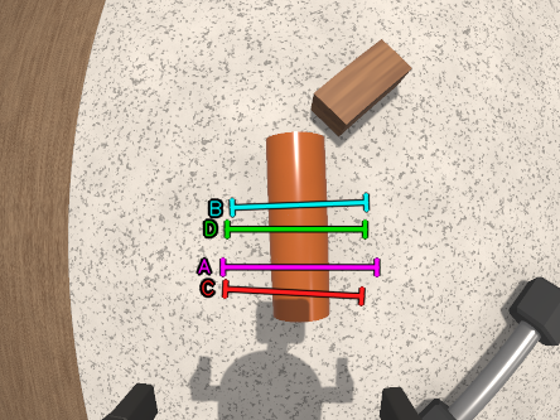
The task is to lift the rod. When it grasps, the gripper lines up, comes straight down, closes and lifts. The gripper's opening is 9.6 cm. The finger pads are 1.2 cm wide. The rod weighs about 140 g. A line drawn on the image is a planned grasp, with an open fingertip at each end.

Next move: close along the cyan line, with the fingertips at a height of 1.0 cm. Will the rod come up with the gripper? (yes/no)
yes
